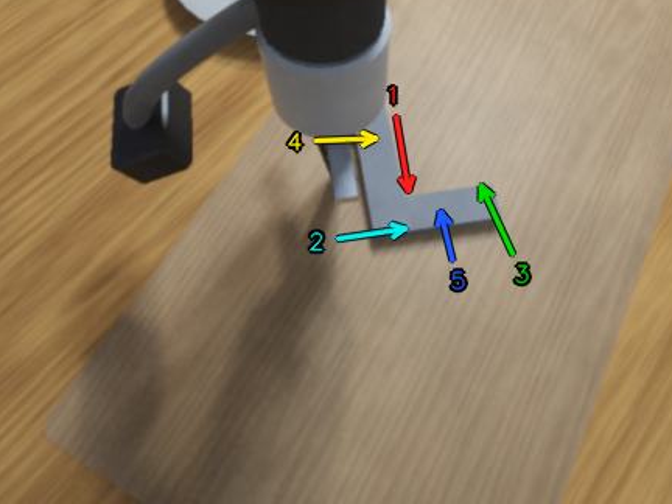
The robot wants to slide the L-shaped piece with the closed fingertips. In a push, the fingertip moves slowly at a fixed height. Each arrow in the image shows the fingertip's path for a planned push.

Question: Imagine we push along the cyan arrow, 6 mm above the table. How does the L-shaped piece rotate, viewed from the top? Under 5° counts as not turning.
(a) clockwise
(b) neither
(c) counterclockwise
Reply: c

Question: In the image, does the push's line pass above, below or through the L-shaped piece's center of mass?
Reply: Below it

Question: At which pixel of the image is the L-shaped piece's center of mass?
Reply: [406, 184]

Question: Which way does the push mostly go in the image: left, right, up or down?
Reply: right

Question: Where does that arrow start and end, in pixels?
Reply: From [338, 238] to [404, 228]
